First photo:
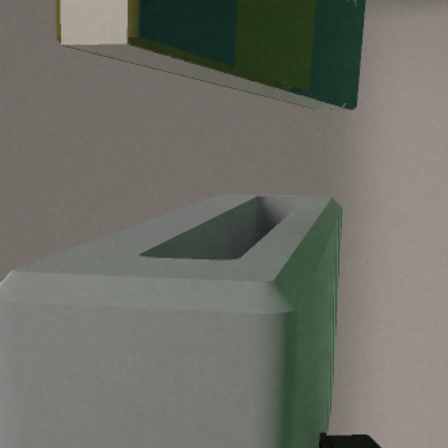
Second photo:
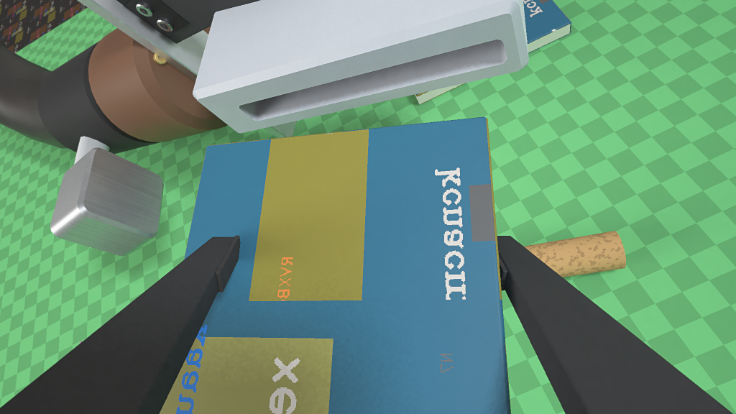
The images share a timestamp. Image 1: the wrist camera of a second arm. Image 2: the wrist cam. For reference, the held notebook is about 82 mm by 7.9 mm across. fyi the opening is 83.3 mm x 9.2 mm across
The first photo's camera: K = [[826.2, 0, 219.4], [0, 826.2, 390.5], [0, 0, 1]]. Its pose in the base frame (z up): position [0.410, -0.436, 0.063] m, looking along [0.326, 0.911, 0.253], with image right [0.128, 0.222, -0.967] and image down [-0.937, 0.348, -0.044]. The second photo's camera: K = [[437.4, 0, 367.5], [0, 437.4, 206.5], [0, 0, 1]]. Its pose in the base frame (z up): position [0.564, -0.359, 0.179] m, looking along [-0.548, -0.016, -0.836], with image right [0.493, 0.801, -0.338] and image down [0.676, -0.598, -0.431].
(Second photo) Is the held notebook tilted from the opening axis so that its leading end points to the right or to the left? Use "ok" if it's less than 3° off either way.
ok
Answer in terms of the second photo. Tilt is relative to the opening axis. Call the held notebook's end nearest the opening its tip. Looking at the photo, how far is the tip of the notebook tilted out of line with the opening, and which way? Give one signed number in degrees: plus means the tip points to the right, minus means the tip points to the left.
-2°
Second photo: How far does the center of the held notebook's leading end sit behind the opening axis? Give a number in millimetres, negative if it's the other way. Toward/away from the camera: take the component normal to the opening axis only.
3.7
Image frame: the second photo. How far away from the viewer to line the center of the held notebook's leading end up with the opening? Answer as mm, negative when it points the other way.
-3.7
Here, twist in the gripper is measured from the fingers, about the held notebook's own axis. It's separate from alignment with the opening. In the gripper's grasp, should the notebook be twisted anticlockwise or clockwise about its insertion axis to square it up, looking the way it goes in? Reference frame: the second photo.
Clockwise
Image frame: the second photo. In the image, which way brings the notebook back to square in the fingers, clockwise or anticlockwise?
clockwise
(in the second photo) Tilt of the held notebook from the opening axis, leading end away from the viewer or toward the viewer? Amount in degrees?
1° toward
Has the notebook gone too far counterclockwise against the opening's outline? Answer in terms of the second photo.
No
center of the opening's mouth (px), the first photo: (251,216)
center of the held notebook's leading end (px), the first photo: (257,88)
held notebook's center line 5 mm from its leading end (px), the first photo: (260,45)
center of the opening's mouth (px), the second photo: (358,86)
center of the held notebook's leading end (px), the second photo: (339,138)
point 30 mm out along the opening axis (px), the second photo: (349,177)
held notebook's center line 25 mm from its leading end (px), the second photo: (333,220)
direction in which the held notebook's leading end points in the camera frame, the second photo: [0.04, -0.92, 0.38]
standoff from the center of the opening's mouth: 16.0 mm
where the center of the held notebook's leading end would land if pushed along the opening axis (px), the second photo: (344,92)
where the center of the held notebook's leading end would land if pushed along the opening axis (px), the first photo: (254,220)
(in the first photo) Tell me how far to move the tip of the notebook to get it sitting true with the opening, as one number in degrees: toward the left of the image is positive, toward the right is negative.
-2°
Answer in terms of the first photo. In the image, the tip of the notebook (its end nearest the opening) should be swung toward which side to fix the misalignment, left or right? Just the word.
right
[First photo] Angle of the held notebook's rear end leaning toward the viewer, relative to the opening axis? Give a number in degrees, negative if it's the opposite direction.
-1
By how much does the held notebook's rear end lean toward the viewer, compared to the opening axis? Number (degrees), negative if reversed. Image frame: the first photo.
-1
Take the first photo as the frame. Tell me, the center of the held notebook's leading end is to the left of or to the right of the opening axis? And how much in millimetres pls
0.5 mm right
